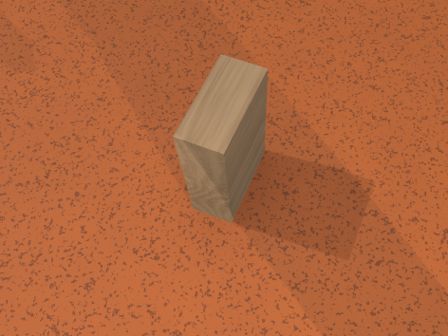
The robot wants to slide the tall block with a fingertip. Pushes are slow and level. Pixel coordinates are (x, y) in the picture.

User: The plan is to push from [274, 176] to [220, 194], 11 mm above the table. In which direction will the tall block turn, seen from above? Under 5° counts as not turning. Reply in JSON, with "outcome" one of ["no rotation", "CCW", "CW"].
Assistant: {"outcome": "CW"}
